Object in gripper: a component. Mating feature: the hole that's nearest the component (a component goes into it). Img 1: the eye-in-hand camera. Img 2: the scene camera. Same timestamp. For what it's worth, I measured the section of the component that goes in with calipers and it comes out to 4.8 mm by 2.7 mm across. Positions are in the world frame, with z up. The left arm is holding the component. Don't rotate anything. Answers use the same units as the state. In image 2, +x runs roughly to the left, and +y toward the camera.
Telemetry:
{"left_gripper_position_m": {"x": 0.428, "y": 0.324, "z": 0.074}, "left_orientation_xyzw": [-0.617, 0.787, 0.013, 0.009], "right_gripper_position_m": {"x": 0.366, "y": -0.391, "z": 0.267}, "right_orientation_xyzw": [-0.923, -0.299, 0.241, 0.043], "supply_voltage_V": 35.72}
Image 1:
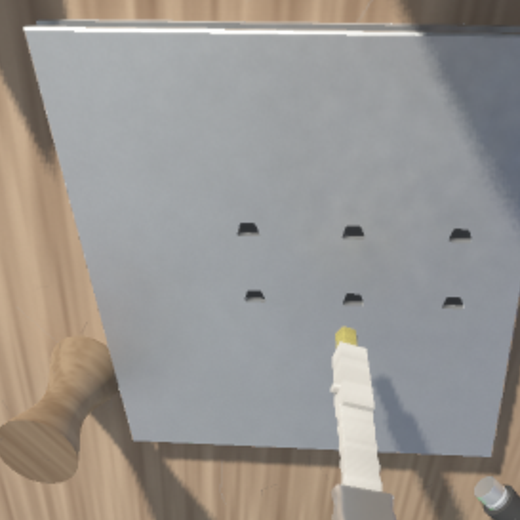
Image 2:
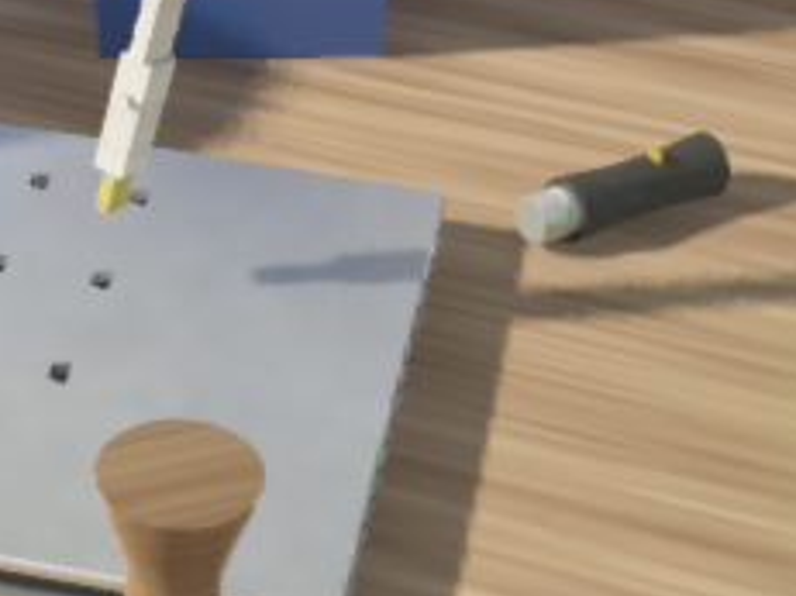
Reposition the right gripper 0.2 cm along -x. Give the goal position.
{"x": 0.364, "y": -0.391, "z": 0.267}
